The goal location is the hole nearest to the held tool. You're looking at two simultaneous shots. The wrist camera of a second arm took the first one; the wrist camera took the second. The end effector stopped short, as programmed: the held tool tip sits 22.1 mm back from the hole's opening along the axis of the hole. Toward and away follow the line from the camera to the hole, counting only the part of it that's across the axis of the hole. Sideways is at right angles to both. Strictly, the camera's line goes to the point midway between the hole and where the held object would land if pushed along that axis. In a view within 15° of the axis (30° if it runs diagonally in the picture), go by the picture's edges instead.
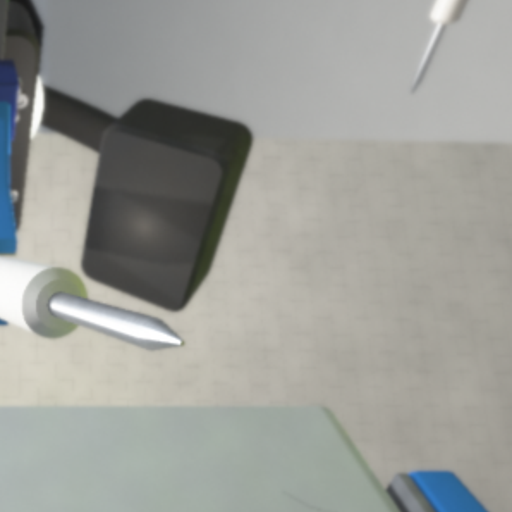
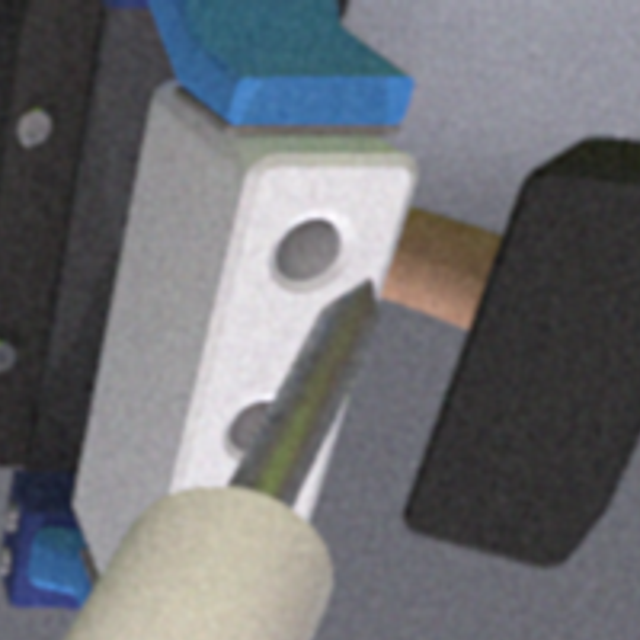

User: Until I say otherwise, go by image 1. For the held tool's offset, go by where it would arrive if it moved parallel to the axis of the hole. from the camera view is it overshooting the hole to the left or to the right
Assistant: to the right
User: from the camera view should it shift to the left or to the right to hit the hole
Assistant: to the left
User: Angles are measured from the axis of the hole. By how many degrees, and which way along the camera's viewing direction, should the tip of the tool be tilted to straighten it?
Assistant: 17° away from the camera
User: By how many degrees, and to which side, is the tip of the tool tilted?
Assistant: 25° to the right
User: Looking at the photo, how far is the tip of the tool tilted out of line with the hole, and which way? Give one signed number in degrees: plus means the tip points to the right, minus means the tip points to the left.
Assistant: 25°
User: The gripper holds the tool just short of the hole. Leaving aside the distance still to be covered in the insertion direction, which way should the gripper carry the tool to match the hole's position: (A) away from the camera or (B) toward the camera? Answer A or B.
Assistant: B
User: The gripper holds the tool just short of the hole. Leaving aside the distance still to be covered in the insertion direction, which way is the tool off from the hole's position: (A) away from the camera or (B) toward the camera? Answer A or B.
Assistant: A
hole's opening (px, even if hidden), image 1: (220, 457)
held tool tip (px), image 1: (182, 343)
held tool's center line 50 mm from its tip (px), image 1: (33, 296)
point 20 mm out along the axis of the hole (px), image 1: (164, 334)
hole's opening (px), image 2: (311, 252)
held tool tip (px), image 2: (368, 281)
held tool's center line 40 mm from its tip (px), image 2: (221, 572)
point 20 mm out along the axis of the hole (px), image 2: (385, 317)
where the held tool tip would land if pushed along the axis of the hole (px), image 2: (288, 213)
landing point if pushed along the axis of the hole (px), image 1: (247, 478)
